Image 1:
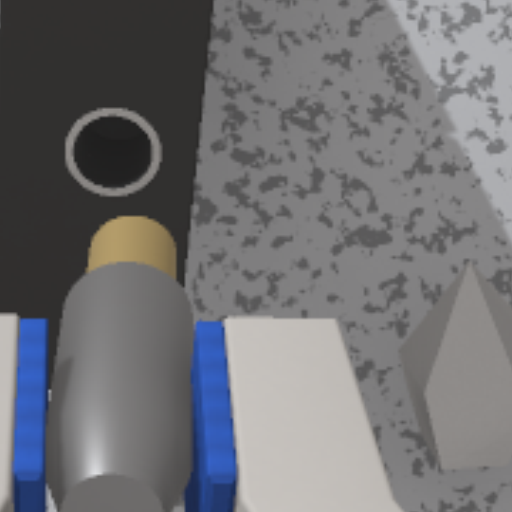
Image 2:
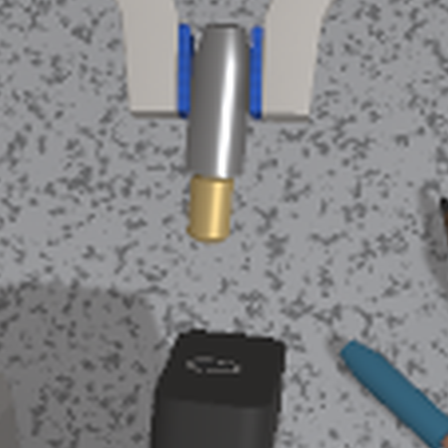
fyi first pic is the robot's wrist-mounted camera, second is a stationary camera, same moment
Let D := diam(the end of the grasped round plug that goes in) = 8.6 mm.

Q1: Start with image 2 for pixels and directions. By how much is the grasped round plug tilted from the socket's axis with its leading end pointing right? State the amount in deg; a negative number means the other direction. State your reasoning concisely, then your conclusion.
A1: Leading end at (207, 240)
30 mm back along its center line: (220, 92)
If it were straight, that would be at (220, 92)
The difference has a component of 0.3 px left
At about 5.02 px/mm, that's 0.3 / 5.02 = 0.1 mm
Its tail end leans asin(0.1 / 30) = 0° that way
Final answer: 0
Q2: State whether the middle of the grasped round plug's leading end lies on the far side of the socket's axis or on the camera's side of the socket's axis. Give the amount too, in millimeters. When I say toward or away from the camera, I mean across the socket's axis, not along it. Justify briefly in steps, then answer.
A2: Image 2: leading end at (207, 240), socket at (213, 366)
Image 1: leading end at (133, 248), socket at (112, 152)
Let g be the gap along the axis, d the offset away from image 2's camera, and s the offset to the right in image 2
s ≈ -3.4 mm
In image 2 it looks 25.2 mm out along the axis: 0.97 g + 0.23 d = 25.2
In image 1 it looks 9.2 mm out along the axis: 0.42 g + 0.9 d + 0.1 s = 9.2
Solving: g = 26.4 mm, d = -1.7 mm
Final answer: 1.7 mm to the camera's side
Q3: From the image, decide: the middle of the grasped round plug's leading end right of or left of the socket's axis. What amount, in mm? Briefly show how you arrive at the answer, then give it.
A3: Leading end at (207, 240), socket at (213, 366)
Gap along the axis ≈ 26.3 mm
Pushed straight in, it lands at (196, 366)
Its miss has a component of 16.6 px left
Scale that way ≈ 4.88 px/mm
Offset = 16.6 / 4.88 = 3.4 mm
Final answer: 3.4 mm left
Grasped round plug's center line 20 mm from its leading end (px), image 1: (125, 353)
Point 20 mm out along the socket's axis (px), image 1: (102, 232)
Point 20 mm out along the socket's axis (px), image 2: (221, 270)
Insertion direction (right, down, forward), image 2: [-0.09, 0.95, 0.29]
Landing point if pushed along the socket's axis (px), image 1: (142, 140)
